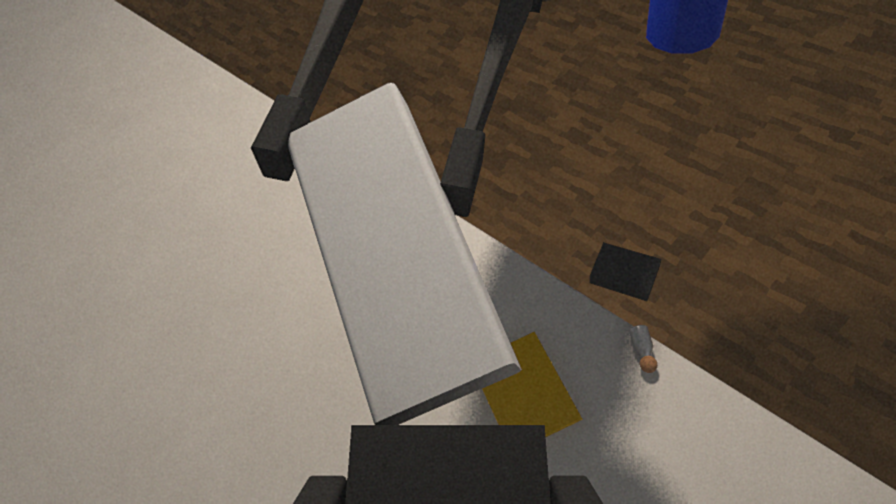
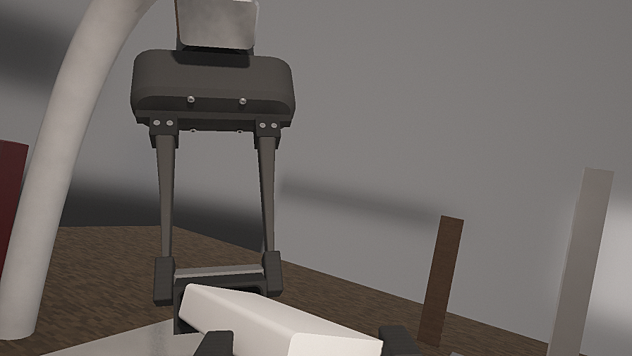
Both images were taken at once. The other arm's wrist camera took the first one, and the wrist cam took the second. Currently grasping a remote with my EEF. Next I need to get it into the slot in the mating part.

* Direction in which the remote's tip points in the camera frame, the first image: [0.35, 0.85, -0.39]
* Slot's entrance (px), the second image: [221, 307]

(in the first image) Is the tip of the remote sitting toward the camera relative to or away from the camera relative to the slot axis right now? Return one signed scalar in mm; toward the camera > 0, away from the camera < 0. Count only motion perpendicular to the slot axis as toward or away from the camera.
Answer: +3.4
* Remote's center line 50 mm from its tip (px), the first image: [391, 239]

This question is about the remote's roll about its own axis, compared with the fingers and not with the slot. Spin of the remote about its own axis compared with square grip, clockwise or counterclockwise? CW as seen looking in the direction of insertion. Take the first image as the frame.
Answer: Clockwise
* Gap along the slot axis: 9.1 mm

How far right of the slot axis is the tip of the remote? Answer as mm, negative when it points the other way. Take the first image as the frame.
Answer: +0.5

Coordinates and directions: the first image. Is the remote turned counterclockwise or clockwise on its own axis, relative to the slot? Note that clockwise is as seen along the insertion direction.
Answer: Clockwise
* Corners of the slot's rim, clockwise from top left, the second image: [179, 292], [260, 286], [261, 320], [179, 328]

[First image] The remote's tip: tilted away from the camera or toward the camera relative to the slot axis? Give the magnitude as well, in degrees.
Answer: Away, 2.9°

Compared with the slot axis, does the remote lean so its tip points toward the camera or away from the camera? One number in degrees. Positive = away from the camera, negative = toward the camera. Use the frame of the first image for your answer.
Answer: +2.9
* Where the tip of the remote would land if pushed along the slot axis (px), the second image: [220, 300]
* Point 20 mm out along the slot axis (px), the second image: [222, 319]
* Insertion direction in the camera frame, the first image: [0.00, 0.89, -0.47]
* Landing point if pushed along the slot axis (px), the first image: [449, 431]
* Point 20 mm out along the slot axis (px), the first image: [447, 360]
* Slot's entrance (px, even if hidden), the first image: [447, 434]

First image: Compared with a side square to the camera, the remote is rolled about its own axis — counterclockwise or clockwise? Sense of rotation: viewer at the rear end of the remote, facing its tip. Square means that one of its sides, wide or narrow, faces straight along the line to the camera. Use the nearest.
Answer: Clockwise

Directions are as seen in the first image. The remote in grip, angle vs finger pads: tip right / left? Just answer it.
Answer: Right
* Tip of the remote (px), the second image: [220, 305]
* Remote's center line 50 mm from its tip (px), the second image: [268, 329]
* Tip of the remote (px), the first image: [449, 396]
